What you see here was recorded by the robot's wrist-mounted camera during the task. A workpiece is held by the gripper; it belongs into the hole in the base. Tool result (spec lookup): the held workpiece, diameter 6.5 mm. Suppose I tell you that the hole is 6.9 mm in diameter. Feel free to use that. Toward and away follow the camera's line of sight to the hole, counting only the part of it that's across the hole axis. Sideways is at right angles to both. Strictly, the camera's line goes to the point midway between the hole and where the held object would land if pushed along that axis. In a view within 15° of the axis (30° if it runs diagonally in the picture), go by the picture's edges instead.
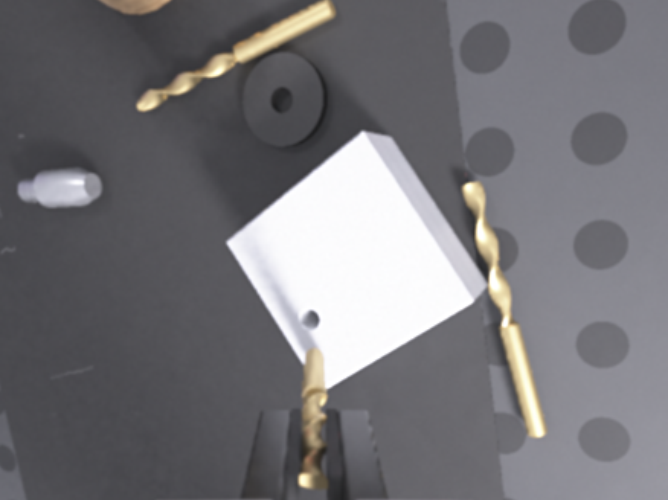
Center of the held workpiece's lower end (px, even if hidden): (314, 356)
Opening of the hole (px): (309, 319)
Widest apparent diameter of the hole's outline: 21 px
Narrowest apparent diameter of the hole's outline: 19 px
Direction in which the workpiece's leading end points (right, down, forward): [0.00, -0.20, 0.98]
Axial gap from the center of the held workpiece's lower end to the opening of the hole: 0.1 cm
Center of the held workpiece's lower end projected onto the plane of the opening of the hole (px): (315, 356)
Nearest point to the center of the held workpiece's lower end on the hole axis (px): (308, 320)
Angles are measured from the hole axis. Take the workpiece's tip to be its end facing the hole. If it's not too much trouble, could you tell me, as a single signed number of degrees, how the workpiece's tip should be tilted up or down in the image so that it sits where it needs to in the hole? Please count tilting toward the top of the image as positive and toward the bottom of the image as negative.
-12°
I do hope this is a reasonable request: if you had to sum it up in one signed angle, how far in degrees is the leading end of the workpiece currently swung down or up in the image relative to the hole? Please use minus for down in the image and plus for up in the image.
+12°
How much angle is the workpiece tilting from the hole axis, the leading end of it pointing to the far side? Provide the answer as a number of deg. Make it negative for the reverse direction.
20
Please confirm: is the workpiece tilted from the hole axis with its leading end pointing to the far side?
Yes
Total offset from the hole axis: 1.2 cm
